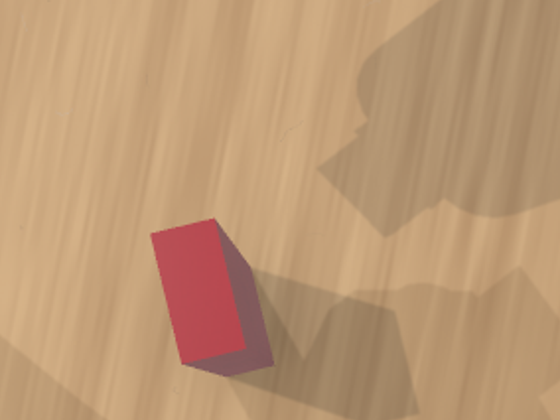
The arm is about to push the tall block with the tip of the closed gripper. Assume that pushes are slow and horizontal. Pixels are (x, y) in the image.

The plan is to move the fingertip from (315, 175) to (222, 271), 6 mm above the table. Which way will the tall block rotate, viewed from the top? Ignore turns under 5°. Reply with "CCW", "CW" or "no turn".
CCW
